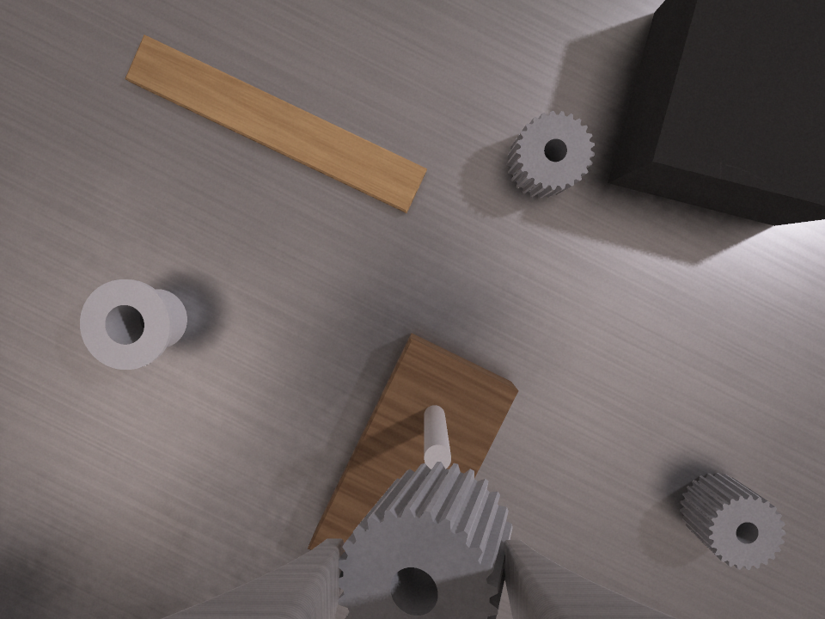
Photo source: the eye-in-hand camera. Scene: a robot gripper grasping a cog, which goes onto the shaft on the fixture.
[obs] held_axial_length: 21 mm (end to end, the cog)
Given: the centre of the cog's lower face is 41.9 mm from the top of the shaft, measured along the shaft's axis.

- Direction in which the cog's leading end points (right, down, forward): [0.25, -0.06, 0.97]

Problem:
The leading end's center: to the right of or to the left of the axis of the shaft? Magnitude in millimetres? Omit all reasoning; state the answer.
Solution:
0.3 mm right

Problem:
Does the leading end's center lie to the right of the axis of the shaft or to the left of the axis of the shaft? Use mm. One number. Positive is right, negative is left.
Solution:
+0.3
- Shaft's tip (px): (437, 458)
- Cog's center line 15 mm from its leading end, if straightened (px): (448, 571)
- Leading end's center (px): (444, 528)

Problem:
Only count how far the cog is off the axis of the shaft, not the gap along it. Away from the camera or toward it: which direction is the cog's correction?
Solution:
Away from the camera.

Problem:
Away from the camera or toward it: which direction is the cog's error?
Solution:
Toward the camera.

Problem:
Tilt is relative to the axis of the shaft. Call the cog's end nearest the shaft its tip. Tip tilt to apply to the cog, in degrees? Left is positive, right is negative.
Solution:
+13.4°
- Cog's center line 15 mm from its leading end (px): (424, 570)
